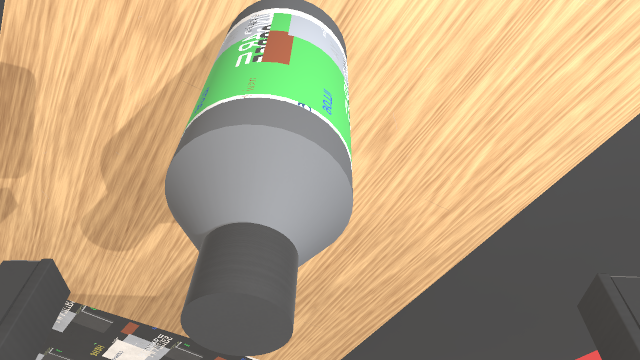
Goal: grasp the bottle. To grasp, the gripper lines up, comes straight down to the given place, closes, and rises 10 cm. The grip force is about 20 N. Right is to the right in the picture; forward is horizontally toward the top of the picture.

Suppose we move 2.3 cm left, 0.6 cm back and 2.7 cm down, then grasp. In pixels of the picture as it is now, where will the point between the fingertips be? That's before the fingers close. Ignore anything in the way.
(235, 210)

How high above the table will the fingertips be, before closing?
12.9 cm

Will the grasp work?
No.
